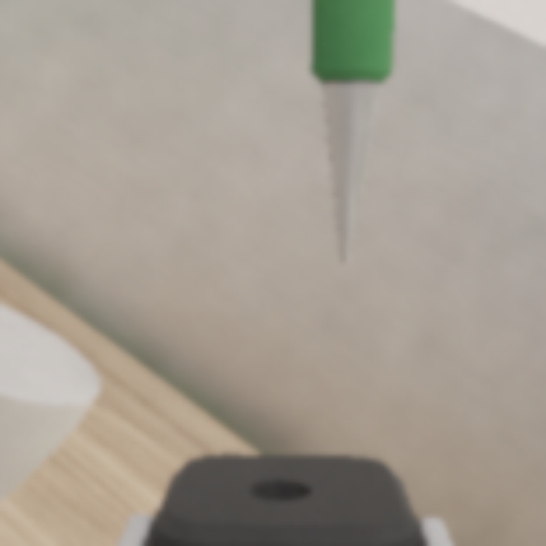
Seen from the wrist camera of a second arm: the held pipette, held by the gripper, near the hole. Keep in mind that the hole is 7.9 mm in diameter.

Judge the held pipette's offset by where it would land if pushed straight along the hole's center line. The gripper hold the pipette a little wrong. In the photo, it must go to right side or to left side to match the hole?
Left side
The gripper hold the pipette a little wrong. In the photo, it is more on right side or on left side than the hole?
Right side
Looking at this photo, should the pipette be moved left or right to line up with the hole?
It should be moved left.
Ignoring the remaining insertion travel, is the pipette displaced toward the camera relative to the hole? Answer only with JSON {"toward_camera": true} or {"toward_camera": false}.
{"toward_camera": false}
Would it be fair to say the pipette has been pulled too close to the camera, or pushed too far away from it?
pushed
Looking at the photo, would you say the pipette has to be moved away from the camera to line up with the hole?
No
